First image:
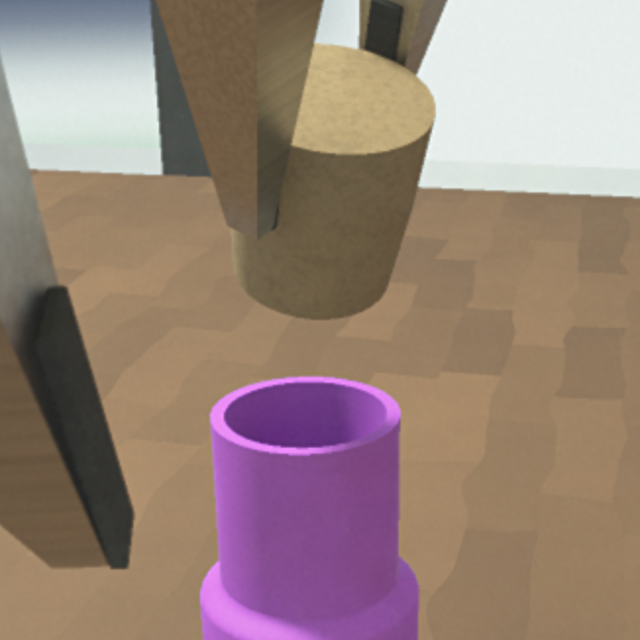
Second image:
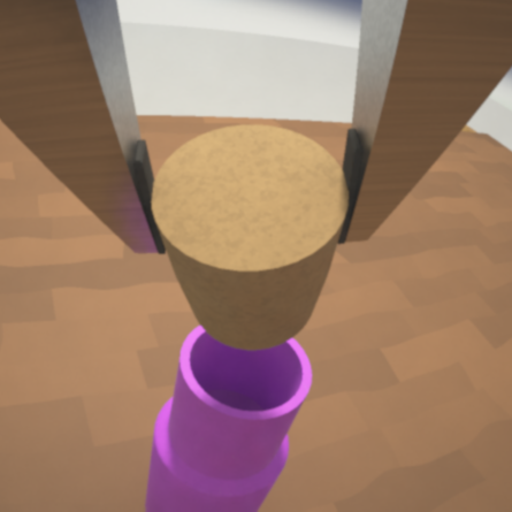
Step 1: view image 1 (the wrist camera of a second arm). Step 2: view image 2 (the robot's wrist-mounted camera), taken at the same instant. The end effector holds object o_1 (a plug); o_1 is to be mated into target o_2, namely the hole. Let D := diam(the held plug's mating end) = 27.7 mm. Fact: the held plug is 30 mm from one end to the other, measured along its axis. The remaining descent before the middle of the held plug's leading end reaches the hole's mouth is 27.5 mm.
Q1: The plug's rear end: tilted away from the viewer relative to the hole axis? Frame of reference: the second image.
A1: No

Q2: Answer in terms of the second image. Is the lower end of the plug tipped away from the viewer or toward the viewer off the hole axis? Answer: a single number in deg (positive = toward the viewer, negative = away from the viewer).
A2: -20

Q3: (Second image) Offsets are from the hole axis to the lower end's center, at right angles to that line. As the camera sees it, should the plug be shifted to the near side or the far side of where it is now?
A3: the far side

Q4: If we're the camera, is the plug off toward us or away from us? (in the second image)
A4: toward us

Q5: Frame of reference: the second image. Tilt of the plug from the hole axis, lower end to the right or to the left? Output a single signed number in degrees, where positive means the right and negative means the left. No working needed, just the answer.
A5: 9

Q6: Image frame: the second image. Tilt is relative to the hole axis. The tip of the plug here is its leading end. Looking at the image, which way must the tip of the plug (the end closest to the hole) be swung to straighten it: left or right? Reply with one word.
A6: left
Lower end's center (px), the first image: (311, 269)
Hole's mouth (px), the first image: (305, 412)
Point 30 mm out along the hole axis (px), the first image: (301, 241)
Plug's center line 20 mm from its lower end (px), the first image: (324, 158)
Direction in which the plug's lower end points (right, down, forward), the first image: [-0.13, 0.70, 0.70]
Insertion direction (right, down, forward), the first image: [0.00, 0.91, 0.42]
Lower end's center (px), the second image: (253, 293)
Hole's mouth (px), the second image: (247, 363)
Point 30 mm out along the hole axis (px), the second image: (276, 270)
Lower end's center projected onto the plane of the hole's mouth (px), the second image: (228, 378)
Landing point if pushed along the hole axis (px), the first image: (315, 428)
